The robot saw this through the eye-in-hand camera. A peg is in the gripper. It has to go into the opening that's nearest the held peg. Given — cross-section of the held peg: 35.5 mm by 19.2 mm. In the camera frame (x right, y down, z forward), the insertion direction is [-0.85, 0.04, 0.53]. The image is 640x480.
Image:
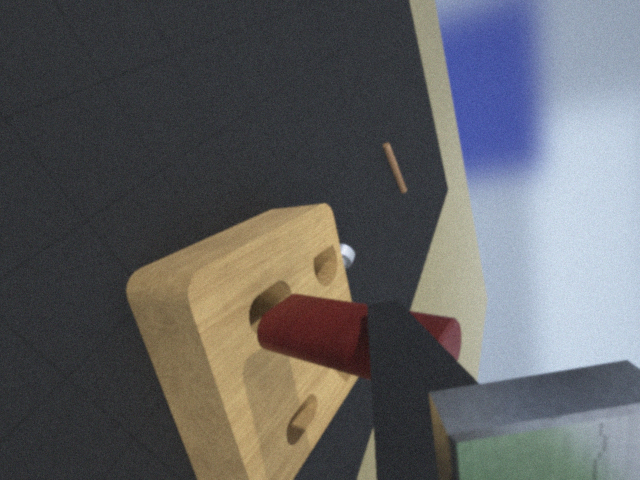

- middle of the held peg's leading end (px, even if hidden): (281, 320)
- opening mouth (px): (272, 306)
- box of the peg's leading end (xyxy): [257, 295, 301, 346]
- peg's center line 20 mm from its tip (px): (313, 327)
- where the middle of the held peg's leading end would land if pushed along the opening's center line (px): (253, 317)

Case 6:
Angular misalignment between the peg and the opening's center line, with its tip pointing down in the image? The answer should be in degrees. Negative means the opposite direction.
-5

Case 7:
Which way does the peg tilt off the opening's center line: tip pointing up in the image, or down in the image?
up

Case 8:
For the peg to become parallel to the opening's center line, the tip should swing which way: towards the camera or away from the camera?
towards

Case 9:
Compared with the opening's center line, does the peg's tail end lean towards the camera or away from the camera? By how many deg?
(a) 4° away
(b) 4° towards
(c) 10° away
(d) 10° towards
b

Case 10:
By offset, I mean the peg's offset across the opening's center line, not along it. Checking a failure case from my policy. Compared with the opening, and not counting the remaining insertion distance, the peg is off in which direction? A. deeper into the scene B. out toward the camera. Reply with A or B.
B

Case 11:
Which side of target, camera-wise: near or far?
Near.

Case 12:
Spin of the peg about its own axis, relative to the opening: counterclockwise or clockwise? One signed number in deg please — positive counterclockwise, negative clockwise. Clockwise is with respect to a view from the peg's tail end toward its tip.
0
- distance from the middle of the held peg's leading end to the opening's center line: 16 mm
